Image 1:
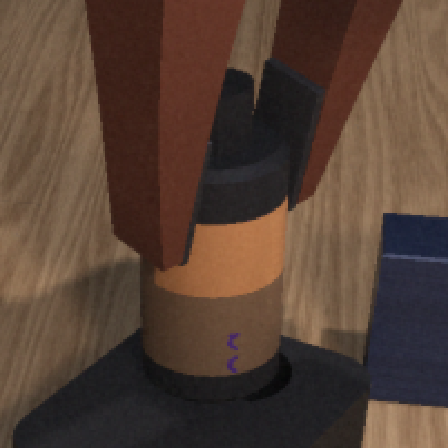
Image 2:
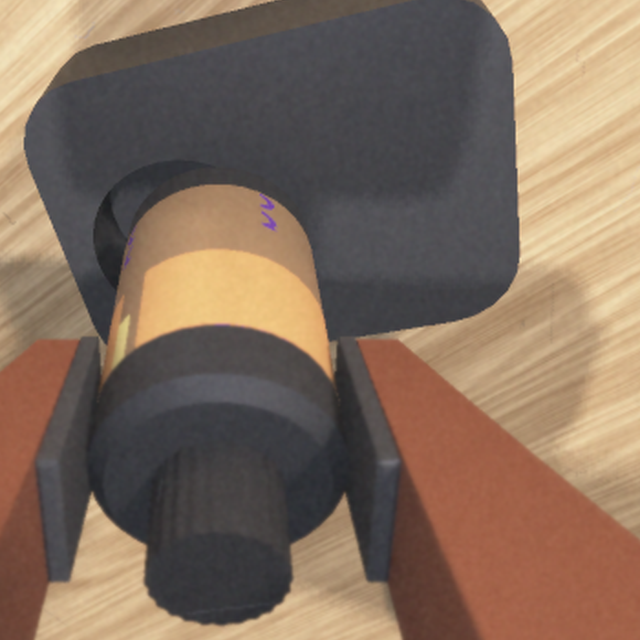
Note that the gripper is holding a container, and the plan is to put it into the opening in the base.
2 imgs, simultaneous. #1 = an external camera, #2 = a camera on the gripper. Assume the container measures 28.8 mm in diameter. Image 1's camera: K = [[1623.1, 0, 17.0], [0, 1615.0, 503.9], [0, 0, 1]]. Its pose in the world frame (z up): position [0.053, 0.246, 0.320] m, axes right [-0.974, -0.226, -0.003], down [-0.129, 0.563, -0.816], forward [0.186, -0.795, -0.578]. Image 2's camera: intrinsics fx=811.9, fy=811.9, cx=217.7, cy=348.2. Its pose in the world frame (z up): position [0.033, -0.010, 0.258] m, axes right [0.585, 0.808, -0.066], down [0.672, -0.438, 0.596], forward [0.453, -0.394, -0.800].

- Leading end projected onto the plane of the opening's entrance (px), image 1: (208, 379)
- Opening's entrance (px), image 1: (222, 367)
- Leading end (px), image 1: (209, 370)
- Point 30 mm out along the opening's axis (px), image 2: (161, 357)
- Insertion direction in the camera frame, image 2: [0.07, -0.60, 0.80]
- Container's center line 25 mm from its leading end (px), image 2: (218, 337)
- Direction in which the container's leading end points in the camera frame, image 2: [0.00, -0.60, 0.80]
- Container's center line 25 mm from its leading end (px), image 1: (211, 267)
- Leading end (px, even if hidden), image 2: (218, 245)
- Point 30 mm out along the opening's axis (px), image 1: (232, 241)
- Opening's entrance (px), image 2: (184, 246)
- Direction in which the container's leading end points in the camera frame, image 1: [0.05, 0.79, 0.61]
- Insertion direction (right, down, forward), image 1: [0.00, 0.82, 0.58]
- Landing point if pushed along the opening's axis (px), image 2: (219, 239)
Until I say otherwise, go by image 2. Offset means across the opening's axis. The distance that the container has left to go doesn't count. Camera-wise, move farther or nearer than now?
Farther
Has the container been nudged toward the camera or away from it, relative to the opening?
Toward it
